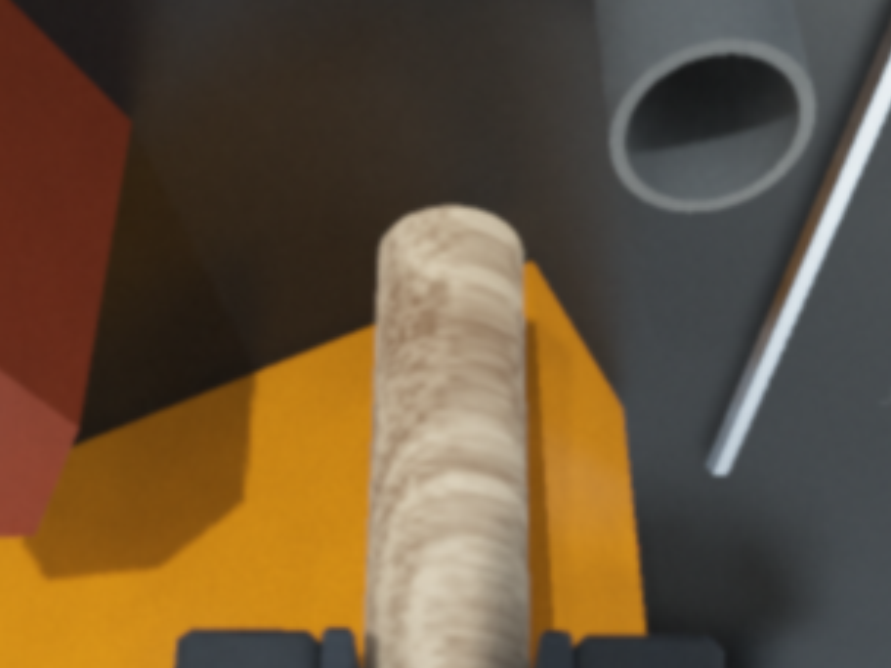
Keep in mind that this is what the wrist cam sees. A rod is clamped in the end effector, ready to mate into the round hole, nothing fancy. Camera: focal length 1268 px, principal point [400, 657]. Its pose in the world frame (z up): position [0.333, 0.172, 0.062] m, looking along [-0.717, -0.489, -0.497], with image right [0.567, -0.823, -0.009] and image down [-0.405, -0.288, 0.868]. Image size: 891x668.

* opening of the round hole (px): [711, 131]
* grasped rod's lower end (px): [450, 258]
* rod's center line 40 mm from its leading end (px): [446, 654]
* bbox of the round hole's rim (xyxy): [624, 53, 800, 200]
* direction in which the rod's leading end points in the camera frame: [0.02, -0.92, 0.39]
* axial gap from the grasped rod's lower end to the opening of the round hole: 2.1 mm
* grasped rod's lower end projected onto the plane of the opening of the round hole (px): [450, 242]
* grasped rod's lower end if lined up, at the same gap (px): [714, 148]
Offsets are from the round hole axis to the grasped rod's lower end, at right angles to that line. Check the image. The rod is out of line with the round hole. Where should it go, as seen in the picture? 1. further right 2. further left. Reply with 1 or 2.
1
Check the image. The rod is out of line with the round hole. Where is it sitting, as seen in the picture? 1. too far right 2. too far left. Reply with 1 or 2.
2
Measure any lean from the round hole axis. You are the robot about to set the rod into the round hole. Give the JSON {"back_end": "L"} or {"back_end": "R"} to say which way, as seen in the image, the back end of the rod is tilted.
{"back_end": "L"}
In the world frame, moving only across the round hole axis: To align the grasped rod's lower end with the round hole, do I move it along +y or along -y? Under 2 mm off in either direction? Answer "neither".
-y
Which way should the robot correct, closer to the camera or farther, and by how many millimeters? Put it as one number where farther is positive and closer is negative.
-8.0 mm
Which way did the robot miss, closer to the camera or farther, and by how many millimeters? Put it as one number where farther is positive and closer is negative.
+8.0 mm
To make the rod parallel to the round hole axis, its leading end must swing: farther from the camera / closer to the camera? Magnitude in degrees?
farther, 6°
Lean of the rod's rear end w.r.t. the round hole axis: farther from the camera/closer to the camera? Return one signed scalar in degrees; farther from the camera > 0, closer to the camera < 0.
6
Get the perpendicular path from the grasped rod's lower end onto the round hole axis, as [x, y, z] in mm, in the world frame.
[22.5, -11.0, 0.0]
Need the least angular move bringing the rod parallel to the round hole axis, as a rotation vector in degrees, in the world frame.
[-3, 6, 0]
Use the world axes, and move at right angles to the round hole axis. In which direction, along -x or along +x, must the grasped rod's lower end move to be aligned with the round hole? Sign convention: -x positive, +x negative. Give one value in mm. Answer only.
-22.5
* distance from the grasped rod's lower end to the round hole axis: 25.0 mm
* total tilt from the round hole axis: 7°
